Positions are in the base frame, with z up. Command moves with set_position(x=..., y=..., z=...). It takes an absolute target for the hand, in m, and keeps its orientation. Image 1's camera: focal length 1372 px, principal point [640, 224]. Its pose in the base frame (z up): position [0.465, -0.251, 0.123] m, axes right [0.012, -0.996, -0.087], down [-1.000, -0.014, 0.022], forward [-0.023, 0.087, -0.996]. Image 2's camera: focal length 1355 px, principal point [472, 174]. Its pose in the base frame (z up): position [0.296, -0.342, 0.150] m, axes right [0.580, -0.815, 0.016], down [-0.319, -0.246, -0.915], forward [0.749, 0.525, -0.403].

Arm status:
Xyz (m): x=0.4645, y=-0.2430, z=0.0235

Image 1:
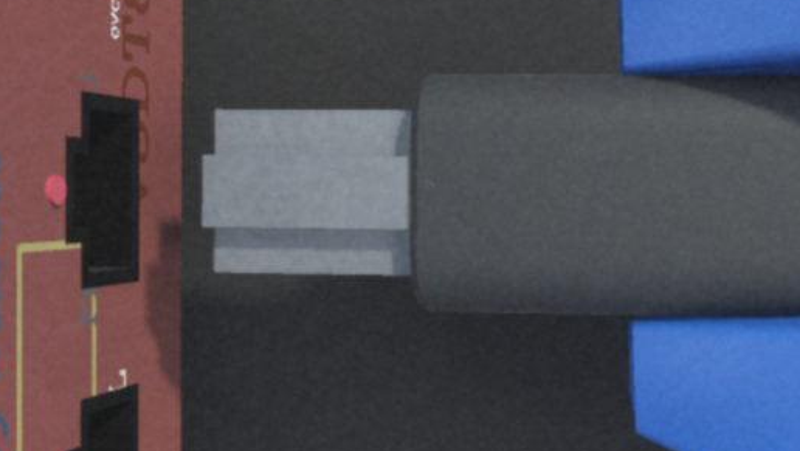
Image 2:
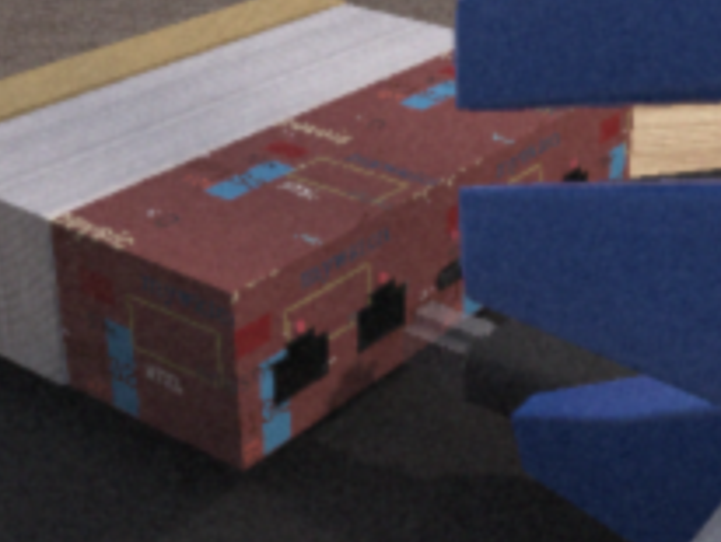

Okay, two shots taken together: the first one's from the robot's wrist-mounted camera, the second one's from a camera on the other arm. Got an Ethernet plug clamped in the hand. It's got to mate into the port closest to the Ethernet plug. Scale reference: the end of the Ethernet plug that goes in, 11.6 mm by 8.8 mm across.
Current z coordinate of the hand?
0.0235
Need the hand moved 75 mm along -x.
set_position(x=0.3895, y=-0.2430, z=0.0235)
